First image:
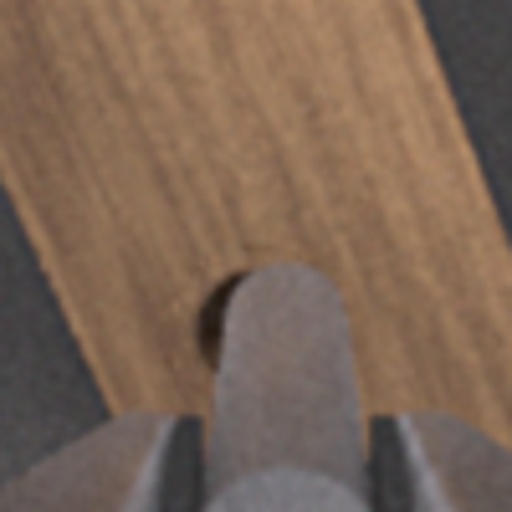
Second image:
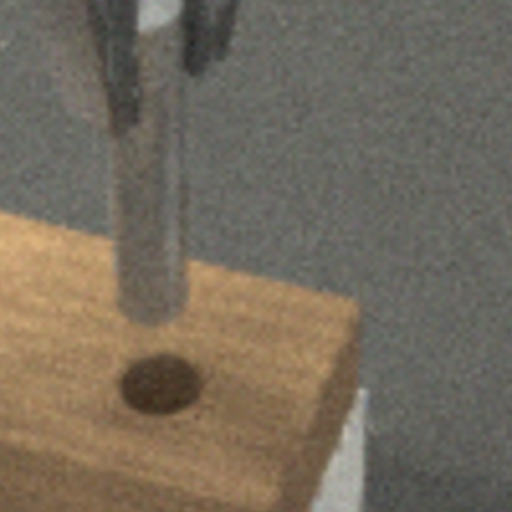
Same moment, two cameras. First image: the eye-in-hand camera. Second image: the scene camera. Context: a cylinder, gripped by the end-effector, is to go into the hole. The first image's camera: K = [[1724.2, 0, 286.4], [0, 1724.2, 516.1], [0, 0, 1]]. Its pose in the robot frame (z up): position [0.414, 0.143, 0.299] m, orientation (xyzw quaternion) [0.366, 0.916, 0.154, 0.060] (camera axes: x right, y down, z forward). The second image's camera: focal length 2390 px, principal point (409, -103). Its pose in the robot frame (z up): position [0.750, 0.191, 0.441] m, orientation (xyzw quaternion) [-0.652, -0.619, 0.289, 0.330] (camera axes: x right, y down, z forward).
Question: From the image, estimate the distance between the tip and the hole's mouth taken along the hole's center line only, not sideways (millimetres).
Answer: 16.1

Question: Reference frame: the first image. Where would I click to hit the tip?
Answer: (286, 322)

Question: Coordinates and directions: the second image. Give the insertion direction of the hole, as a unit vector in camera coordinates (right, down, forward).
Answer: [-0.03, 0.79, 0.62]

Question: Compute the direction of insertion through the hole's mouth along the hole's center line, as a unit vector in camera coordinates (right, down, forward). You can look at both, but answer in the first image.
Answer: [0.00, -0.33, 0.95]

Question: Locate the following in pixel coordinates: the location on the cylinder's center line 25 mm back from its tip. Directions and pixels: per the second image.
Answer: (148, 204)

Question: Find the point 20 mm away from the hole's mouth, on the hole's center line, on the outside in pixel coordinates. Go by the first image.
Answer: (254, 374)

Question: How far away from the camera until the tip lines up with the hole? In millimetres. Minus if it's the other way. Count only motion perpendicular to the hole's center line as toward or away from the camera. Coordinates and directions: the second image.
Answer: -6.2

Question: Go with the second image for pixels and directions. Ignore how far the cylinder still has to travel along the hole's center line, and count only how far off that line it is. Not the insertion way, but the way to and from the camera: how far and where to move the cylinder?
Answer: 6.2 mm closer to the camera

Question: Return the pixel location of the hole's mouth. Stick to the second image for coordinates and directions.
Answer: (160, 381)

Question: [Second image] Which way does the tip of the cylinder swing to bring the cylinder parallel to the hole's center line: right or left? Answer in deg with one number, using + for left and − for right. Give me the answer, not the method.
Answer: 0

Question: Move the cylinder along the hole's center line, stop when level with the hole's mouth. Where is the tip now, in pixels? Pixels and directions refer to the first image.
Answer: (286, 293)

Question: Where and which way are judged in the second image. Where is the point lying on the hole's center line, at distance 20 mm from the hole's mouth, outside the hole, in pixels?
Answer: (157, 308)

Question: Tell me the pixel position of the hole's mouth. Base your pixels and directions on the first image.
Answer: (257, 334)

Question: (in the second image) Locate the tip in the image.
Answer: (152, 298)

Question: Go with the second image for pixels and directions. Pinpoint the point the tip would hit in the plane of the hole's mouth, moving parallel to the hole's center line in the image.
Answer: (155, 356)

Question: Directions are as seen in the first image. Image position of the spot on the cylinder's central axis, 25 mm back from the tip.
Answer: (286, 380)

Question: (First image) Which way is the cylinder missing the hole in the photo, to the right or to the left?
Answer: It's missing it to the right.

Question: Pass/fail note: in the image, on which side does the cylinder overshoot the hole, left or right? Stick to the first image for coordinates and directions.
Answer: Right

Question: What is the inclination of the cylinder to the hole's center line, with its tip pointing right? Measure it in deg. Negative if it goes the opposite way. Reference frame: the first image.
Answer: 0
